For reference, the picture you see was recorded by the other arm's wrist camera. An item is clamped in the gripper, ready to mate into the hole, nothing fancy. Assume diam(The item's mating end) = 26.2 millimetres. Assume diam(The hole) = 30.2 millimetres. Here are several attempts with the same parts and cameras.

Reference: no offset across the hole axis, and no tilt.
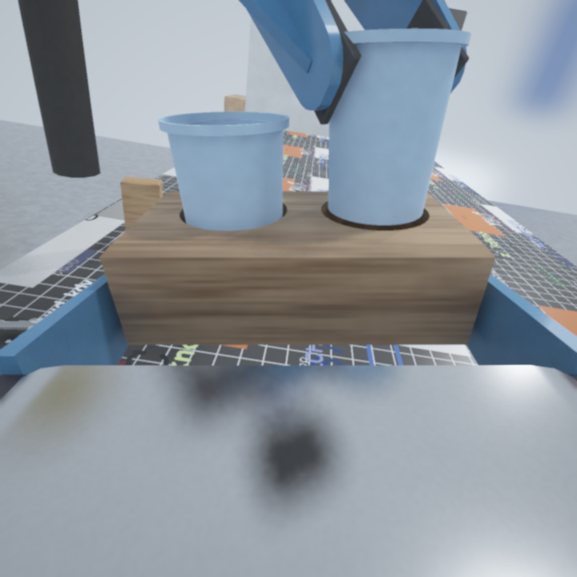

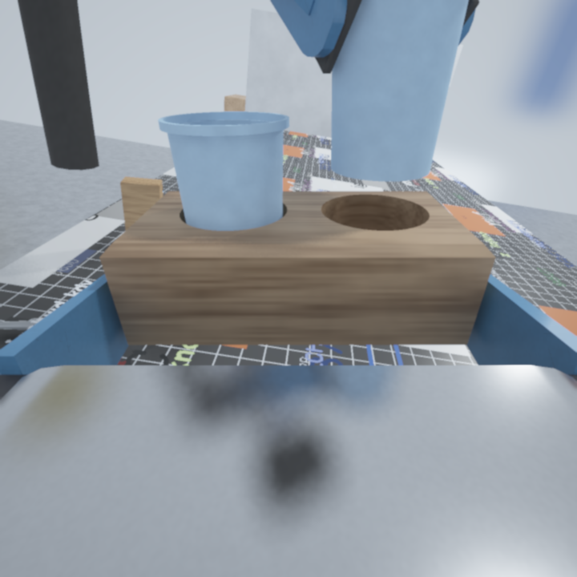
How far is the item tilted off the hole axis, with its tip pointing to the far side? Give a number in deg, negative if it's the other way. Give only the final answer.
0
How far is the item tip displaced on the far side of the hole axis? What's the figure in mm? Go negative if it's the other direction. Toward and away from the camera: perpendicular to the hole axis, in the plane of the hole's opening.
+2
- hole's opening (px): (374,210)
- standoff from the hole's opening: 11 mm

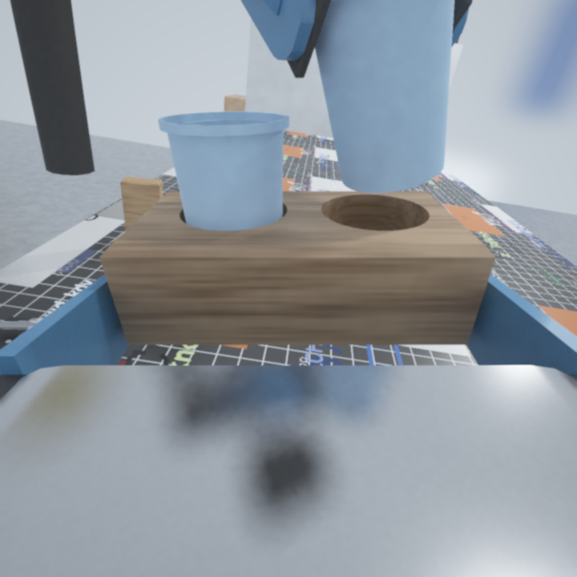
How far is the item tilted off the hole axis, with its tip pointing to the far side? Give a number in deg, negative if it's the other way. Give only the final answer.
+10
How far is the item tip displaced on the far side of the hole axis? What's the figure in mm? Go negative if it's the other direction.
0
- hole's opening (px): (374,210)
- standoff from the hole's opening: 11 mm

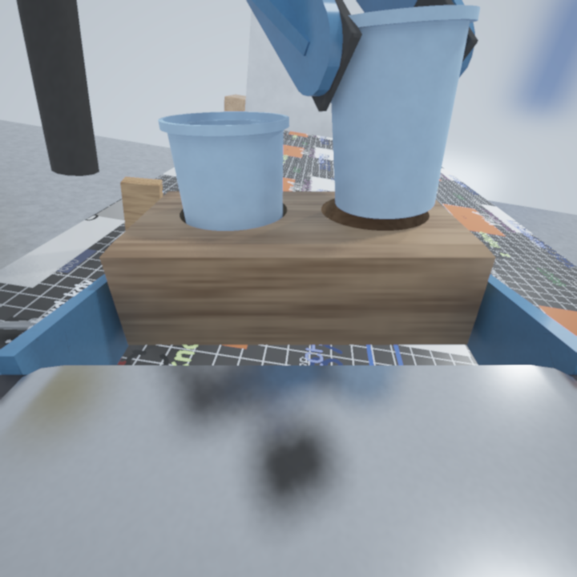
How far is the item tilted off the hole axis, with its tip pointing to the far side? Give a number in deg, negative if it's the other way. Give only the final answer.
+2
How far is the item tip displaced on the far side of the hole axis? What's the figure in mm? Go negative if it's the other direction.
-2
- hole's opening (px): (374,210)
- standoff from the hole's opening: 4 mm

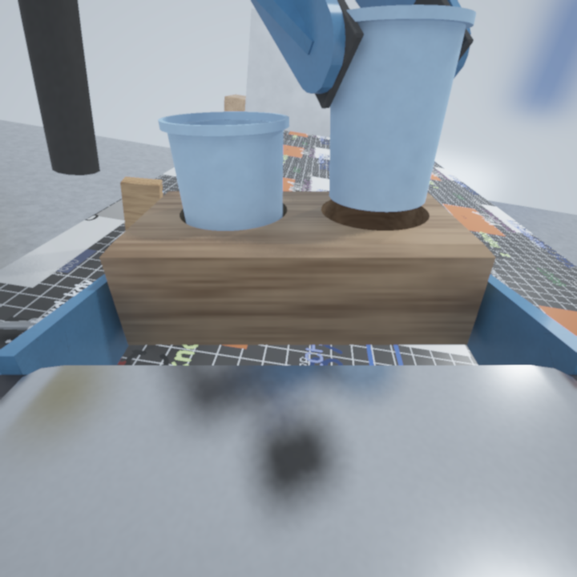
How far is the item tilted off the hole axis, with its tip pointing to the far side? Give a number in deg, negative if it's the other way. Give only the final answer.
0
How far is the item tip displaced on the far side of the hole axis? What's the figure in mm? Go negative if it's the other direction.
0
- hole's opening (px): (374,210)
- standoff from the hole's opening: 4 mm

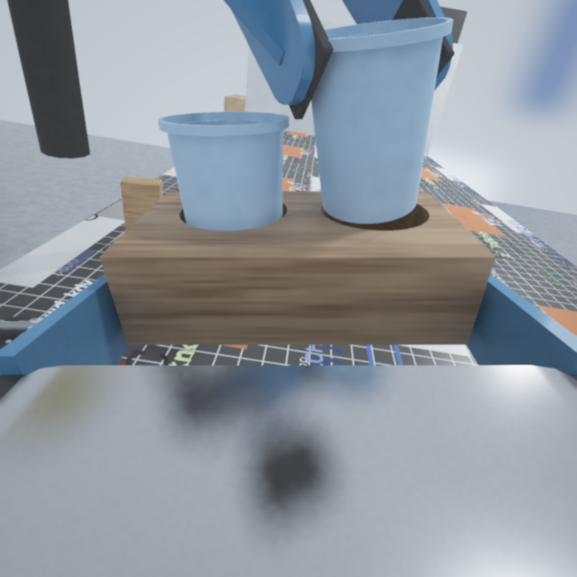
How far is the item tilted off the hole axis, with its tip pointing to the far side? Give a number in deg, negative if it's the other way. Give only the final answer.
+9
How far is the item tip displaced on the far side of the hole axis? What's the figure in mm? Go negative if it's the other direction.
+1
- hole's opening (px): (374,210)
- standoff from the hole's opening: 2 mm

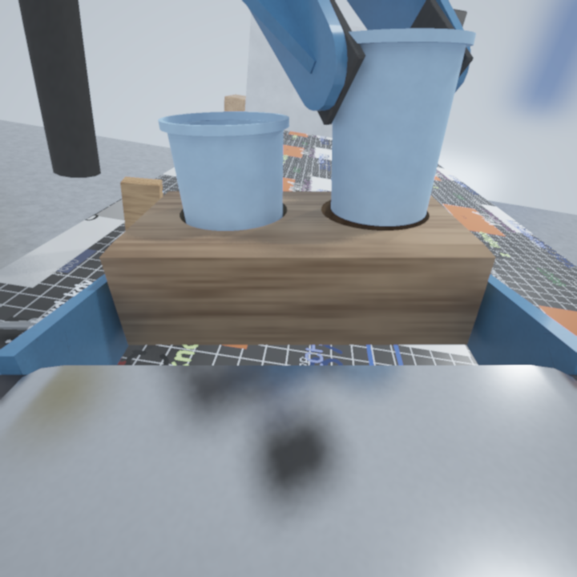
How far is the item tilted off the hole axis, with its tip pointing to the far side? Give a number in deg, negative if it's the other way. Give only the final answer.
0
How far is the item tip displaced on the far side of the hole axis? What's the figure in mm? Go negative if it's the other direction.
0
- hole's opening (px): (374,210)
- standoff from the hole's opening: 1 mm

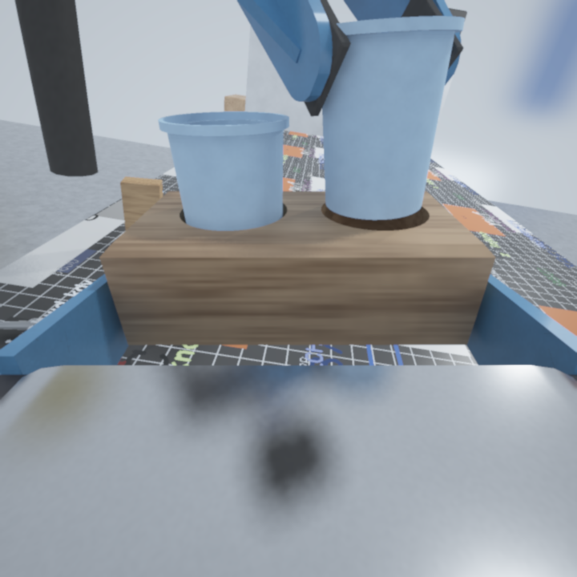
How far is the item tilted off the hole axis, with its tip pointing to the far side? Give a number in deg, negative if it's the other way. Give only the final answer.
+2
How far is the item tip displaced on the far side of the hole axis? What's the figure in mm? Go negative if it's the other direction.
-1
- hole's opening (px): (374,210)
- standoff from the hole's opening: 3 mm
